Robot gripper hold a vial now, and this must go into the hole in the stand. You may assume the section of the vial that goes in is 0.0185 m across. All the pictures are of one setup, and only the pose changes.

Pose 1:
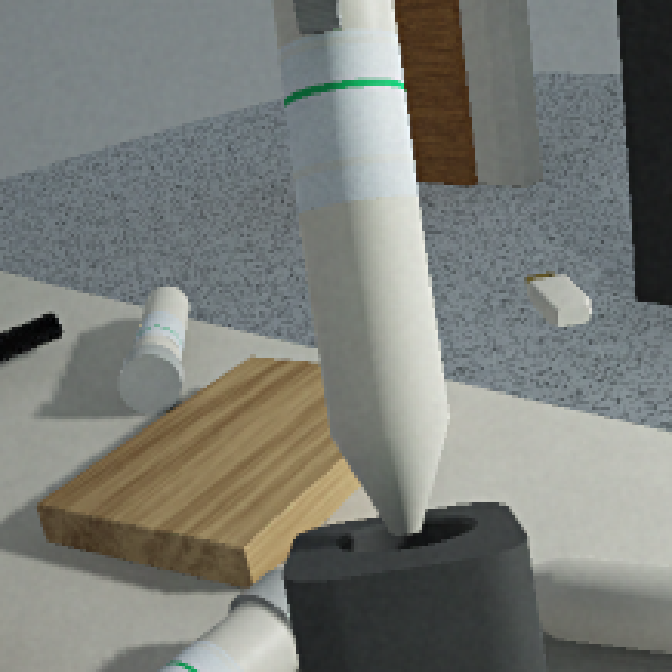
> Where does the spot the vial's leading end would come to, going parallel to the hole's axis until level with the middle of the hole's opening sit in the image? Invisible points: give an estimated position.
(406, 532)

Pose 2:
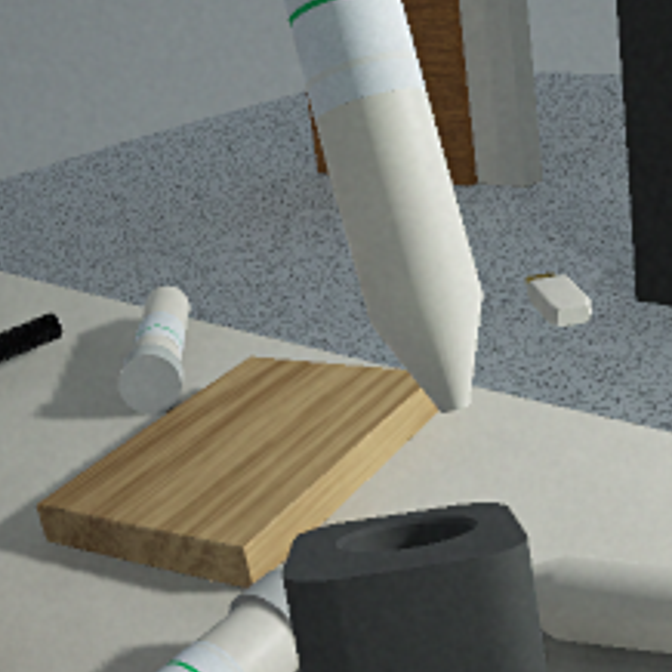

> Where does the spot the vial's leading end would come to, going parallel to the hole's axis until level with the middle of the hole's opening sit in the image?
(470, 513)

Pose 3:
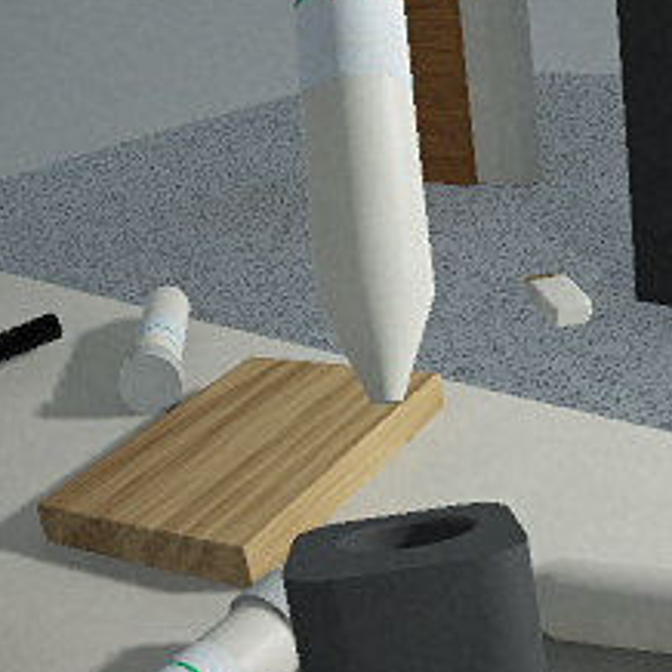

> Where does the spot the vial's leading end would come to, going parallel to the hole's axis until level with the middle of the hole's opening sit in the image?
(407, 532)

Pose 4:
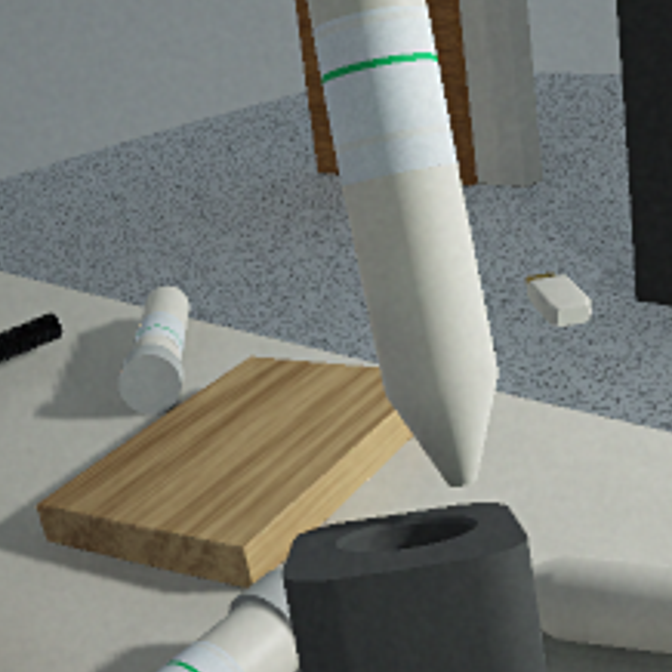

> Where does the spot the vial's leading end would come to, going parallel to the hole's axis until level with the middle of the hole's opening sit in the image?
(466, 511)
